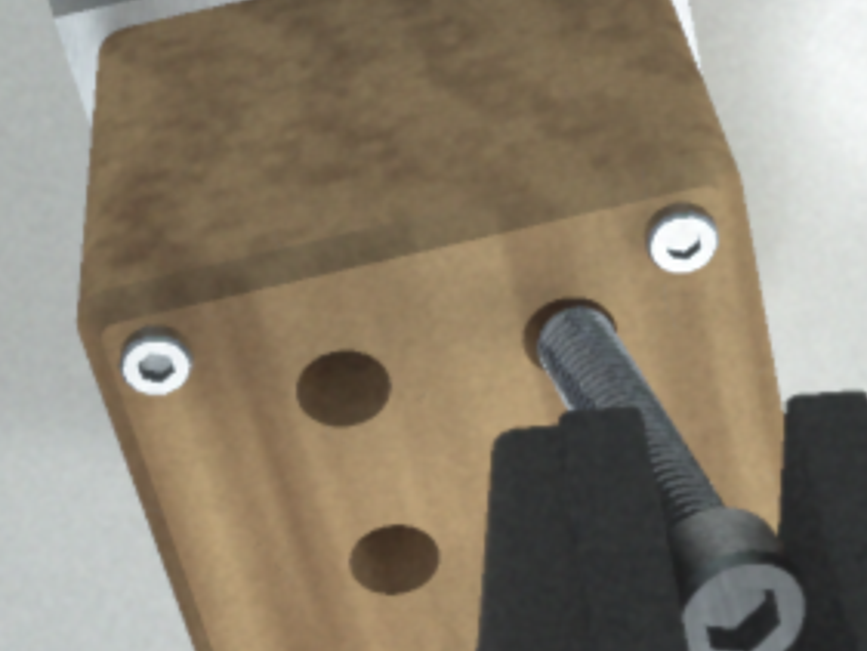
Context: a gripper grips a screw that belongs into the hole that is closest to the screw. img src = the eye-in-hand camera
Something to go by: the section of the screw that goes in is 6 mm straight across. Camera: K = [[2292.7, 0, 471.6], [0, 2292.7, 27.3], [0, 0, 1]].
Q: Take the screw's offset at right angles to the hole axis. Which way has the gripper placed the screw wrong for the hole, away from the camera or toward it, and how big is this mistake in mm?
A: Toward the camera, 2 mm.

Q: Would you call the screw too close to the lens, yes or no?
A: Yes

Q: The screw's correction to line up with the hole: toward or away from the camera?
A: Away

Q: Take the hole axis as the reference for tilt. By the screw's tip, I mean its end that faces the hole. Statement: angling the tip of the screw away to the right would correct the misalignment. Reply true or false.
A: true

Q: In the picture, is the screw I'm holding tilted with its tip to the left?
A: Yes

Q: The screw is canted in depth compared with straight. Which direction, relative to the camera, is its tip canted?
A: Away from the camera

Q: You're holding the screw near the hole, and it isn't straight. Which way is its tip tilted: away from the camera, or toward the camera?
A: away

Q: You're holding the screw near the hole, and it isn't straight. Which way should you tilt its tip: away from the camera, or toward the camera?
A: toward
